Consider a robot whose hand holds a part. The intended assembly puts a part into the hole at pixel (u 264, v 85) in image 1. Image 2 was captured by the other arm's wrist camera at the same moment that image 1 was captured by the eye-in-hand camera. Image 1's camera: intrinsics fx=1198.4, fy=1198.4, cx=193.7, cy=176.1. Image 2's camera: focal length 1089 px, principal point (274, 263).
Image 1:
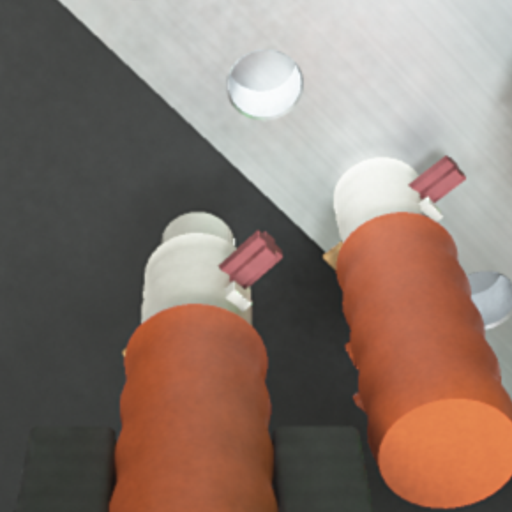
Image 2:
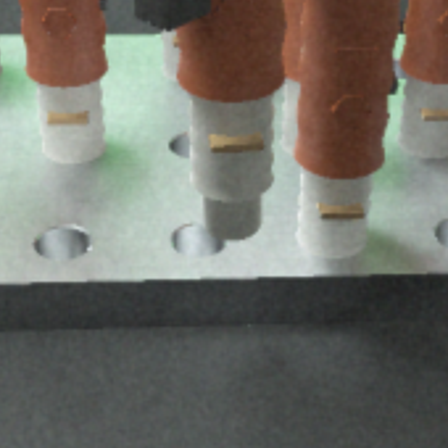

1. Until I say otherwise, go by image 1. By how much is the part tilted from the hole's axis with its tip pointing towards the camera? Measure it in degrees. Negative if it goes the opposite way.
-1

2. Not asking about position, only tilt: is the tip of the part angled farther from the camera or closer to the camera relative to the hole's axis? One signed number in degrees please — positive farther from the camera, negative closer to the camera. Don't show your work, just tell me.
+1

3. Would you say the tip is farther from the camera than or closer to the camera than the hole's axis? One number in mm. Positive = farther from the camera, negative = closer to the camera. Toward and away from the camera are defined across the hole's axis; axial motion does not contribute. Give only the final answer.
+15.9

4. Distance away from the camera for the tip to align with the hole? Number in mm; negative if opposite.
-15.9

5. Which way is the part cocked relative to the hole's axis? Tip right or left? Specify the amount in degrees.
0 degrees
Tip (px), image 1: (197, 242)
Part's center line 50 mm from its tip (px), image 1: (194, 488)
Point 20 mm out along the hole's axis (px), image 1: (272, 147)
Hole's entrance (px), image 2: (199, 239)
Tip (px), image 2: (232, 224)
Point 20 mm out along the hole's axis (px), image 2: (198, 151)
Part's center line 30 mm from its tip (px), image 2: (231, 67)
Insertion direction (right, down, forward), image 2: [-0.04, 0.79, 0.61]
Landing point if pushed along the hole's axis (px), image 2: (230, 299)
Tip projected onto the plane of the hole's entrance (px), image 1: (197, 184)
